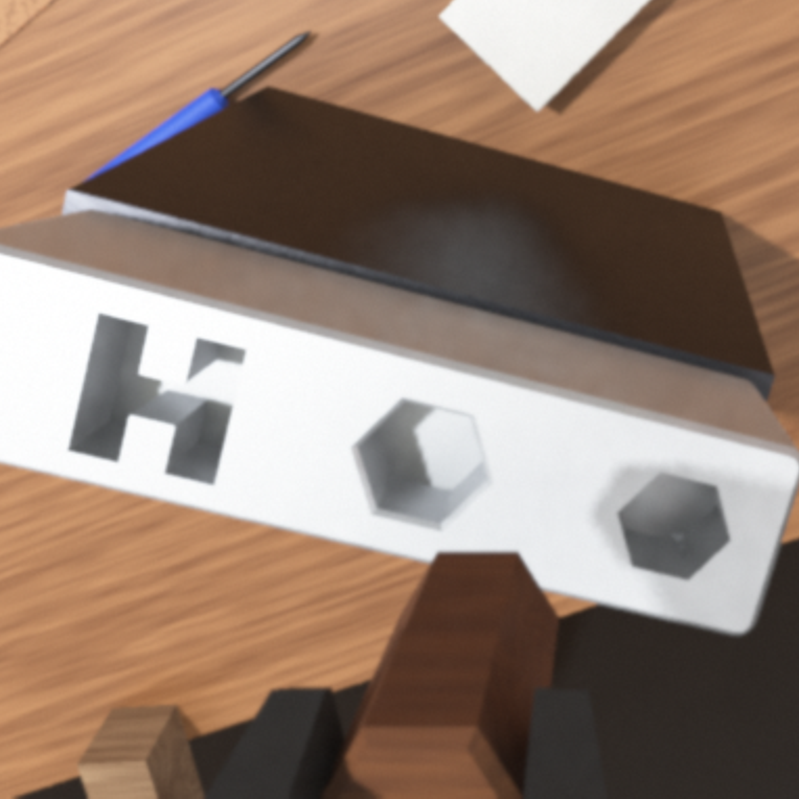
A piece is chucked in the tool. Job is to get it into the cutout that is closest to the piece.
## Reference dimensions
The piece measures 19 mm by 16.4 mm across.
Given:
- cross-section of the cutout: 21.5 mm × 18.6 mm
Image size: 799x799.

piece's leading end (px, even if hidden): (480, 611)
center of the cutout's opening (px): (422, 465)
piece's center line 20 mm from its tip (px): (451, 714)
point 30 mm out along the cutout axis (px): (387, 552)
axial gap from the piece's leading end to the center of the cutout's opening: 40 mm
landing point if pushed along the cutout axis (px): (501, 481)
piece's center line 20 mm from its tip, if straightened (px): (462, 718)
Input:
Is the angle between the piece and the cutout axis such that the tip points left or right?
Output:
right
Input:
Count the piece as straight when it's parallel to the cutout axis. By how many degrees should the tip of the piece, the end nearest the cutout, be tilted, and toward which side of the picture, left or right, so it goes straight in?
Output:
3° to the left
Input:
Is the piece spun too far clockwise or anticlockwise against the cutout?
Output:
anticlockwise
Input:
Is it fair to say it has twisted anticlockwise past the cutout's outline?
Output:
Yes
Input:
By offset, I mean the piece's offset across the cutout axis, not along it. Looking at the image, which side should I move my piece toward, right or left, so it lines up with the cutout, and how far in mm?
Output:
Left, 13 mm
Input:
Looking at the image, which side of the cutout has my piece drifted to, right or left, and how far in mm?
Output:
Right, 13 mm
